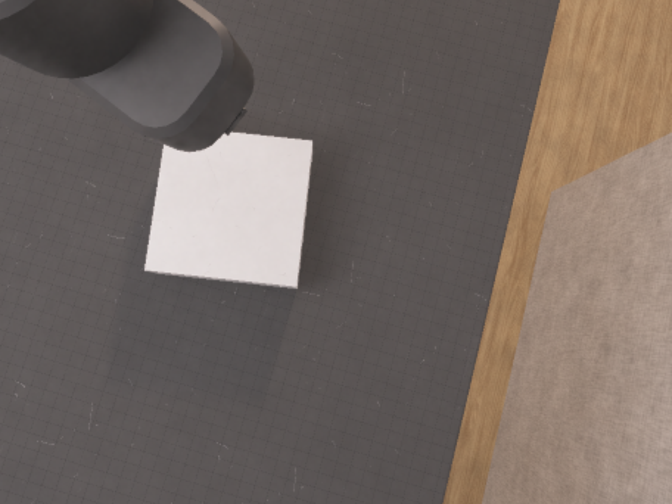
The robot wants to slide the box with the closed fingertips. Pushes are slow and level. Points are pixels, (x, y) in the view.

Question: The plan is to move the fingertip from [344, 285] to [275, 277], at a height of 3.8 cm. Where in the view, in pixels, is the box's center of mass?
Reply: [233, 208]

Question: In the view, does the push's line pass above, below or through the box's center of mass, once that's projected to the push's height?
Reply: Below it

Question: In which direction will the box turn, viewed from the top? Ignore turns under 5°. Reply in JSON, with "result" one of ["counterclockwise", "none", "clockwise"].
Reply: {"result": "clockwise"}
